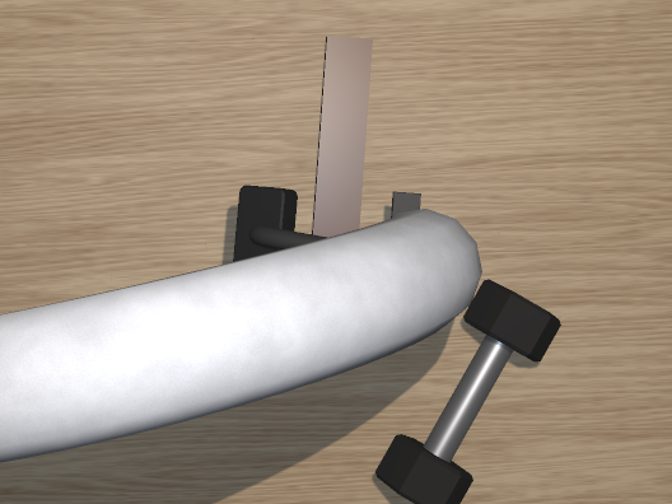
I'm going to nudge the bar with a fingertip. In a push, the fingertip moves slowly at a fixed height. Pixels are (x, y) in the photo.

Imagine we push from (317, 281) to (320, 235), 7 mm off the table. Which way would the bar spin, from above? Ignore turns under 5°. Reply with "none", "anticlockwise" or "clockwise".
none
